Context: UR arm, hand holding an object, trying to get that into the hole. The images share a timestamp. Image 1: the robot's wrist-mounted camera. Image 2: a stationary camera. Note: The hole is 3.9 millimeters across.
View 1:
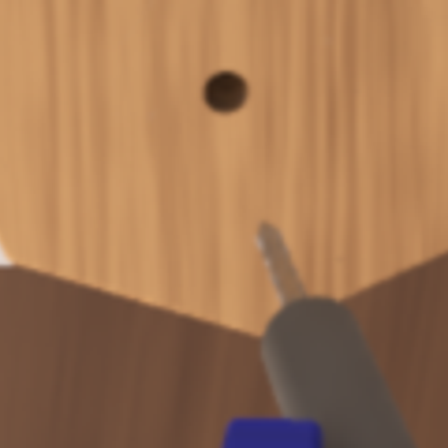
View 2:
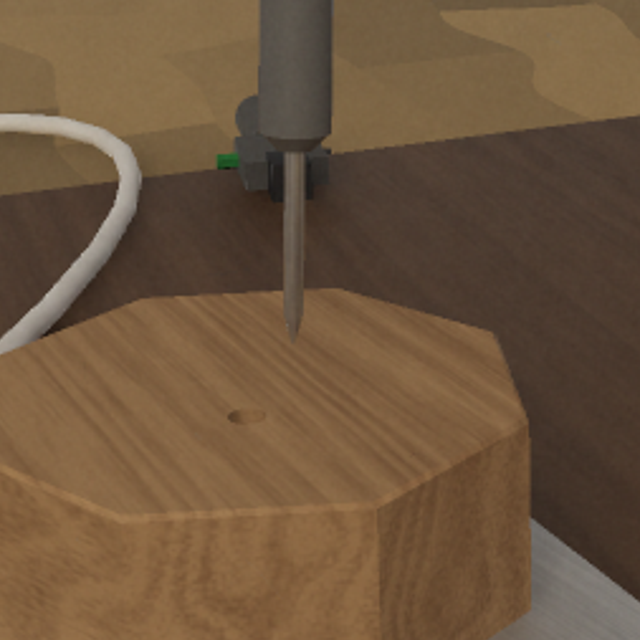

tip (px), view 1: (262, 221)
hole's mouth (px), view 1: (225, 92)
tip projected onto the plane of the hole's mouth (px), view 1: (251, 171)
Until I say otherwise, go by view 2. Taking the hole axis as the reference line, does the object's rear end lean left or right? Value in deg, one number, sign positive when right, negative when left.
+3
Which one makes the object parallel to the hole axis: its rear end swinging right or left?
left
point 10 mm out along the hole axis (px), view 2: (242, 323)
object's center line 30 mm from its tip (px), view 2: (295, 38)
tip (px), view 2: (293, 343)
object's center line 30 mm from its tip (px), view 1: (336, 406)
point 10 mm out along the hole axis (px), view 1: (234, 137)
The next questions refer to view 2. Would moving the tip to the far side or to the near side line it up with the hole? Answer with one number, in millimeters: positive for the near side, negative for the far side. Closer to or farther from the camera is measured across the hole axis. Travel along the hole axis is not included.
-6.0
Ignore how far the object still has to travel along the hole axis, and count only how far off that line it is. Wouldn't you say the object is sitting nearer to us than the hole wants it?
Yes
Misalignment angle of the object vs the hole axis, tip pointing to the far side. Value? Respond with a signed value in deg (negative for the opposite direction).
-3
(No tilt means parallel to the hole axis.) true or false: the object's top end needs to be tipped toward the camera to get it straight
true
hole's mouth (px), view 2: (247, 416)
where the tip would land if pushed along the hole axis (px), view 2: (297, 439)
